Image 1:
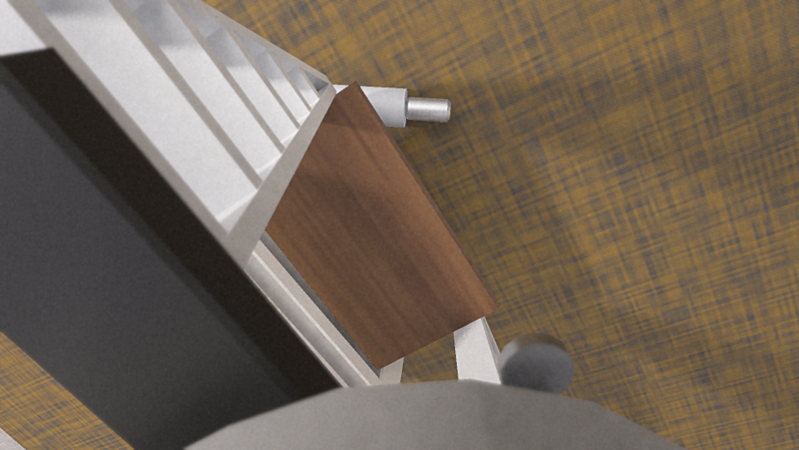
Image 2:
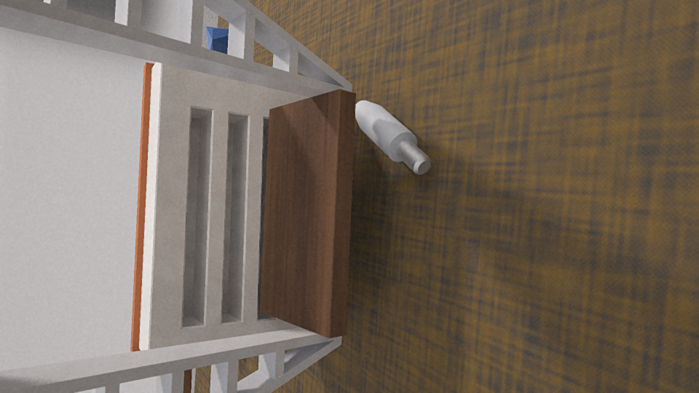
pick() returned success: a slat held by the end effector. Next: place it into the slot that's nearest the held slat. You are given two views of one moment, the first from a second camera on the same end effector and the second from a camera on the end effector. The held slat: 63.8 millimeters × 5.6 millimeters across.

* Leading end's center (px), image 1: x=306, y=274
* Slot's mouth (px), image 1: x=309, y=284
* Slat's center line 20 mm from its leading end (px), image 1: x=375, y=235
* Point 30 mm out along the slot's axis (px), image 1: x=409, y=231
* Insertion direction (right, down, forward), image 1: [-0.83, 0.44, 0.35]
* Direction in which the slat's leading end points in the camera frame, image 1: [-0.85, 0.48, 0.22]
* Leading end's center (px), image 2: x=272, y=209
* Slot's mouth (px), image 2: x=270, y=217
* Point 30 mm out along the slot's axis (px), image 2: x=314, y=218
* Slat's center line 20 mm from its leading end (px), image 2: x=308, y=211
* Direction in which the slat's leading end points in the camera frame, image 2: [-0.64, 0.00, 0.77]
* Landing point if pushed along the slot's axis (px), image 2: x=270, y=209
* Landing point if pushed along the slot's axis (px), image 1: x=302, y=277
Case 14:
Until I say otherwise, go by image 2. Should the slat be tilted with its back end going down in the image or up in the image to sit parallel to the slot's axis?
Up
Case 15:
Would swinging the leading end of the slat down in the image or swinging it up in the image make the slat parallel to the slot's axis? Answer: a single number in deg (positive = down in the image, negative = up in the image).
2
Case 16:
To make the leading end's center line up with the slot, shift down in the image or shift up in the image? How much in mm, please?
2.6 mm down
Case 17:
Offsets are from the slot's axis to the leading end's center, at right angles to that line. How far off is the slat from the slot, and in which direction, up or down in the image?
2.6 mm up
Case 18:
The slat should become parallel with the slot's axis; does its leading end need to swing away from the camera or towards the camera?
Away
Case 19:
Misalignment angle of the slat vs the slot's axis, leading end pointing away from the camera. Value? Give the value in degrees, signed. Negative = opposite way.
-8
